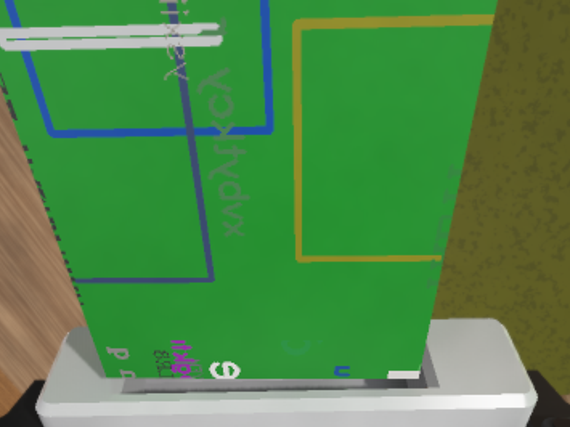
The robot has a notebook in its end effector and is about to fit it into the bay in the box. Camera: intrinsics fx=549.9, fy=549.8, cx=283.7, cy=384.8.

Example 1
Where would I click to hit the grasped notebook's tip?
(263, 353)
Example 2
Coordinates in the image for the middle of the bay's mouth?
(274, 357)
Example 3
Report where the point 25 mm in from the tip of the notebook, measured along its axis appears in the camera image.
(254, 242)
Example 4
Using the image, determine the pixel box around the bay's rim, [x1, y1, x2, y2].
[119, 330, 429, 388]
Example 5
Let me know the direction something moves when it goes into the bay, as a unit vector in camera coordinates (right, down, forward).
[0.02, 0.71, 0.70]
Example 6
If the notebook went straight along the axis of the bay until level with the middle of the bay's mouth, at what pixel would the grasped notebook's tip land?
(263, 363)
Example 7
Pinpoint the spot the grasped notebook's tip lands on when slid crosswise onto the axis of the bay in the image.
(273, 347)
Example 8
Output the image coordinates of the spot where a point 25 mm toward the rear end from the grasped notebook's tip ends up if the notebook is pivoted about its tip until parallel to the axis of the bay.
(256, 240)
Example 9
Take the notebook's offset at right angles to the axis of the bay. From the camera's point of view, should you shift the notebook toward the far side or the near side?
The far side
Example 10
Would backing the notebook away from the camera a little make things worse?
No
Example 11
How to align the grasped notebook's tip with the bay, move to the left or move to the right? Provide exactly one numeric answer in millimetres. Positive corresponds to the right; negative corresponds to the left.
2
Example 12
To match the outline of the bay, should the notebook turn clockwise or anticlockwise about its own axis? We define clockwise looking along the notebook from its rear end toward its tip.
anticlockwise
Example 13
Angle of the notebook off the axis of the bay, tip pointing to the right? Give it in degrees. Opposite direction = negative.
1
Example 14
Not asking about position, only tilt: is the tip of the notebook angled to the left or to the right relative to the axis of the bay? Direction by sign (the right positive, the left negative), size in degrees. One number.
1
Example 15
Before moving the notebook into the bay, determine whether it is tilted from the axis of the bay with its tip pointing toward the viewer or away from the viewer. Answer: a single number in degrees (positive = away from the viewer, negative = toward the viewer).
1
